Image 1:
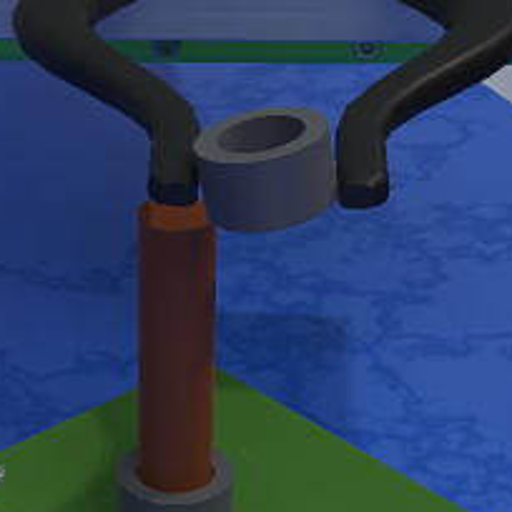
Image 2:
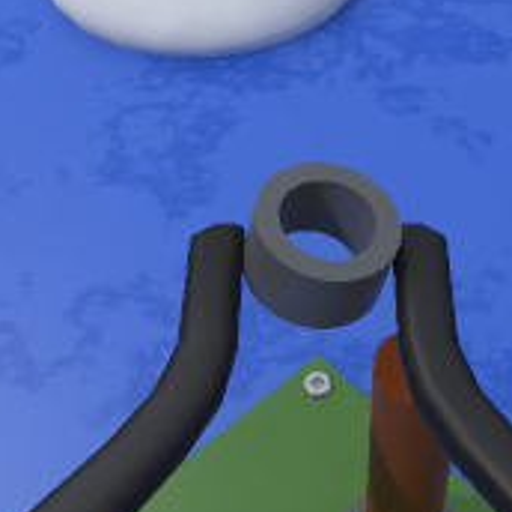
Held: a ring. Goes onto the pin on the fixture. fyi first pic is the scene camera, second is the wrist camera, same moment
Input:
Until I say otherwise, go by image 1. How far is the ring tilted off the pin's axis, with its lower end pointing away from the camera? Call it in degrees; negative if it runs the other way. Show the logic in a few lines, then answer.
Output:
If it were straight, the ring would be seen about 63° from end-on
It's seen about 66° from end-on
Its top leans 66 - 63 = 3° away from the camera, so its lower end points toward the camera
Answer: -3
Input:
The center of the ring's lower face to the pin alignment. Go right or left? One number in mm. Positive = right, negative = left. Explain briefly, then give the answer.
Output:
Lower end at [272, 203], pin at [177, 212]
Gap along the axis ≈ 6.7 mm
Pushed straight on, it lands at [270, 247]
Its miss has a component of 94.1 px right
Scale that way ≈ 7.1 px/mm
Offset = 94.1 / 7.1 = 13.3 mm
Answer: -13.3
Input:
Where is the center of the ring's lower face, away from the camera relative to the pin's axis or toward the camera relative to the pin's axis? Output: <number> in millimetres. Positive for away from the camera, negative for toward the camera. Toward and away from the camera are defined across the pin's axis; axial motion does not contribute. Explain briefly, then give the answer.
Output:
Image 1: lower end at [272, 203], pin at [177, 212]
Image 2: lower end at [312, 269], pin at [418, 366]
Let g be the gap along the axis, d the offset away from image 1's camera, and s the offset to the right in image 1
s ≈ 13.2 mm
In image 1 it looks 1.1 mm out along the axis: 0.89 g + 0.46 d - 0.01 s = 1.1
In image 2 it looks 10.4 mm out along the axis: 0.58 g - 0.81 d - 0.13 s = 10.4
Solving: g = 6.7 mm, d = -10.2 mm
Answer: -10.2
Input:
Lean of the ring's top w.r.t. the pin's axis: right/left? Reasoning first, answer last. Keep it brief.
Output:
Lower end at [272, 203]
10 mm back along its center line: [260, 135]
If it were straight, that would be at [275, 136]
The difference has a component of 14.1 px left
At about 7.47 px/mm, that's 14.1 / 7.47 = 1.9 mm
Its top leans asin(1.9 / 10) = 11° that way, so its lower end points right
Answer: Left
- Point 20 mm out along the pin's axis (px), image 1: [178, 80]
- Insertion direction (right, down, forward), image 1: [0.02, 0.79, 0.61]
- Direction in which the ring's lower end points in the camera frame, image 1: [0.21, 0.82, 0.54]
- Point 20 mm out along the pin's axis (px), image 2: [429, 261]
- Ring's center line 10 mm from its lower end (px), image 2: [327, 220]
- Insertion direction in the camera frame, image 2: [0.00, 0.74, 0.67]
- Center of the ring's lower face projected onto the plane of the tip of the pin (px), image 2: [313, 302]
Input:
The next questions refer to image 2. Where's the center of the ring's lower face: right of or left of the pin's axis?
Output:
Left
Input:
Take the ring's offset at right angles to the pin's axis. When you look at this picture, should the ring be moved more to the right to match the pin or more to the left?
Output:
right
